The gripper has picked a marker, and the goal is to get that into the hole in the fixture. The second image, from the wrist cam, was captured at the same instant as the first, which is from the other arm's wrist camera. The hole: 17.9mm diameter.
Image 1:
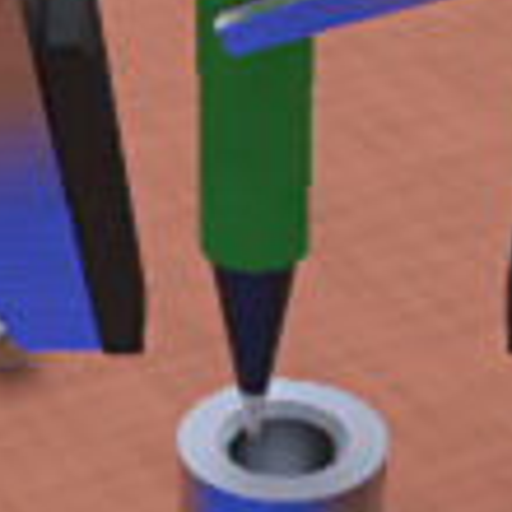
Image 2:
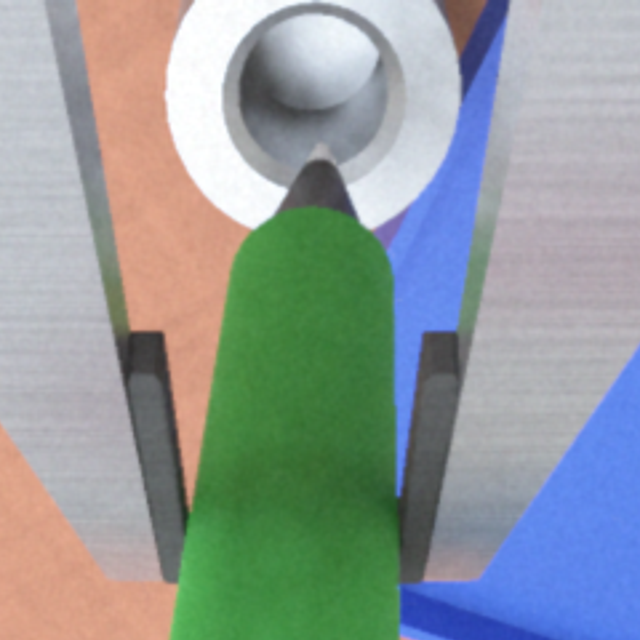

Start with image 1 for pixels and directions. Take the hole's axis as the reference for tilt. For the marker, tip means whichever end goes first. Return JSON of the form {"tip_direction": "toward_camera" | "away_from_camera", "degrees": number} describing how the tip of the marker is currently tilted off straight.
{"tip_direction": "toward_camera", "degrees": 2.6}
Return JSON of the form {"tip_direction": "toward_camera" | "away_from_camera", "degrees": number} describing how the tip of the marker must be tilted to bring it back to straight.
{"tip_direction": "away_from_camera", "degrees": 2.6}
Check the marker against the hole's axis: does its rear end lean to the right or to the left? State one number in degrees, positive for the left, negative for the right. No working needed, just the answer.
+0.1
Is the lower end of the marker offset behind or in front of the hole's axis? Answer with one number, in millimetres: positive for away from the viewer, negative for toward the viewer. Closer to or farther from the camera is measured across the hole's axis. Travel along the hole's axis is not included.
-1.1
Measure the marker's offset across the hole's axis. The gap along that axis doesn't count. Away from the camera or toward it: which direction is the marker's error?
Toward the camera.
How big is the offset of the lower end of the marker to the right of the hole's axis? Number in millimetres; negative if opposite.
-4.8
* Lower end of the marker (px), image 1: (253, 432)
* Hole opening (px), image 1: (282, 438)
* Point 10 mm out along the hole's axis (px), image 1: (283, 387)
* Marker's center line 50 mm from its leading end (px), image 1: (254, 146)
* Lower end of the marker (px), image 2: (322, 150)
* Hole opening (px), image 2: (313, 102)
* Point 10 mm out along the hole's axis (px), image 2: (314, 136)
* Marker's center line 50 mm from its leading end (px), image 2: (305, 373)
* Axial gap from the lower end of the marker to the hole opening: 1.9 mm
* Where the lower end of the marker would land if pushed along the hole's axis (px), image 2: (321, 143)
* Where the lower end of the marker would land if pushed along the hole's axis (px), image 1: (253, 441)
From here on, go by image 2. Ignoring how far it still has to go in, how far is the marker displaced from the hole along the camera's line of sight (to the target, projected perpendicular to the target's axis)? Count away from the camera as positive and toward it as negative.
+4.9 mm
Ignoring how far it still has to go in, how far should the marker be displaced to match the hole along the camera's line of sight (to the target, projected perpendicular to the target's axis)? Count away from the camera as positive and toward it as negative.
-4.9 mm
